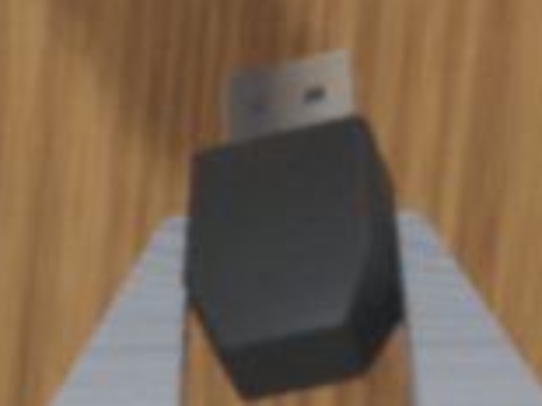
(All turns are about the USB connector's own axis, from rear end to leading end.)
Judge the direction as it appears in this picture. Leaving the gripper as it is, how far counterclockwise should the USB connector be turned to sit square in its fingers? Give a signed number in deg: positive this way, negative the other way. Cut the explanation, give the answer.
-17
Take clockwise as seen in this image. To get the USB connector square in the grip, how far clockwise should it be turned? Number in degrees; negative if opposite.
17
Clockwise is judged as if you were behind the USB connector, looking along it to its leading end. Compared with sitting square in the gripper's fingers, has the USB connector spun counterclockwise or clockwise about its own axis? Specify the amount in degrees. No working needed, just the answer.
Counterclockwise, 17°
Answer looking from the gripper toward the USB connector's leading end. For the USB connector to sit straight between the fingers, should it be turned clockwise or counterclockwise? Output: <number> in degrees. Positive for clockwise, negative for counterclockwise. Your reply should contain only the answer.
17
